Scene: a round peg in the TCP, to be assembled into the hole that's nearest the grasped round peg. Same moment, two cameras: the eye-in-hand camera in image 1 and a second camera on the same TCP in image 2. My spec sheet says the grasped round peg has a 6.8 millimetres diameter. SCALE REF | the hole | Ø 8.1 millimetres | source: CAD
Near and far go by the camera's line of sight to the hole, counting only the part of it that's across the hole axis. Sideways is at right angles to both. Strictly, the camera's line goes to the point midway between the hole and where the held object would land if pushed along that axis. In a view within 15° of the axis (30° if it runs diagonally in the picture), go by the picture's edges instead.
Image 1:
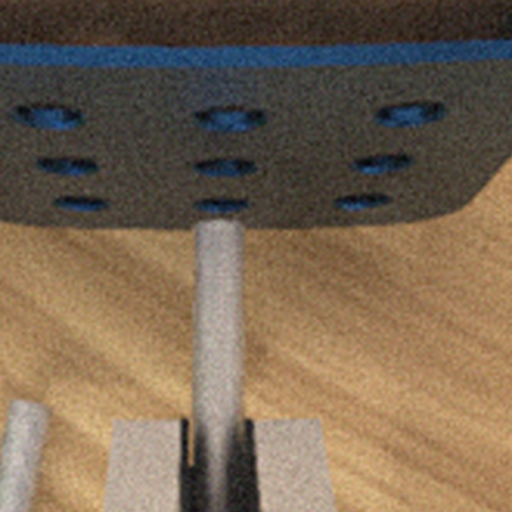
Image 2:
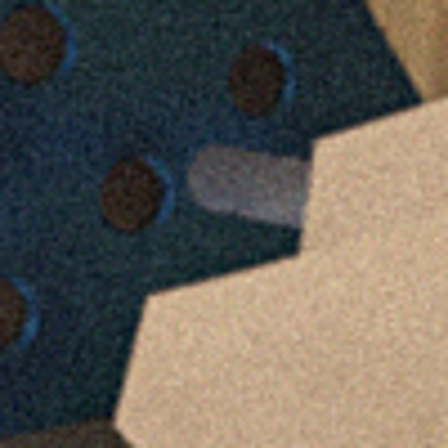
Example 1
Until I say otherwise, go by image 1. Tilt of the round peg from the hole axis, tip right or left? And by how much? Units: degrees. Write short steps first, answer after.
Tip at x=220, y=225
30 mm back along its center line: x=217, y=447
If it were straight, that would be at x=221, y=447
The difference has a component of 4.4 px left
At about 8.02 px/mm, that's 4.4 / 8.02 = 0.5 mm
Its tail end leans asin(0.5 / 30) = 1° that way, so its tip points right
So: Right, 1°

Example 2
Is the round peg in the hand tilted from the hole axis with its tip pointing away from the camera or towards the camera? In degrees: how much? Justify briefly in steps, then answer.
If it were straight, the round peg would be seen about 77° from end-on
It's seen about 80° from end-on
Its tail end leans 80 - 77 = 3° away from the camera, so its tip points towards the camera
So: Towards, 3°

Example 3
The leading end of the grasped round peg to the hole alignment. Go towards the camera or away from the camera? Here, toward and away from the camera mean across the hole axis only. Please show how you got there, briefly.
Image 1: tip at x=220, y=225, hole at x=225, y=167
Image 2: tip at x=213, y=177, hole at x=136, y=196
Let g be the gap along the axis, d the offset away from image 1's camera, and s the offset to the right in image 1
s ≈ -0.8 mm
In image 1 it looks 7.8 mm out along the axis: 0.96 g + 0.27 d = 7.8
In image 2 it looks -4.2 mm across the axis (down is positive): -0.83 d - 0.56 s = -4.2
Solving: g = 6.6 mm, d = 5.6 mm
So: Towards
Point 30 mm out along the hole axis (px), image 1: x=227, y=394
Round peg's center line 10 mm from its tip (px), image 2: x=280, y=189
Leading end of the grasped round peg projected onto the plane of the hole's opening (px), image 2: x=175, y=167
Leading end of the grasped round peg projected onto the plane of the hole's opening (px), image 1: x=219, y=179

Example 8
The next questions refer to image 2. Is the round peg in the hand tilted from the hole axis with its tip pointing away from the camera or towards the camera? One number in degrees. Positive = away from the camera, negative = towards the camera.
-2
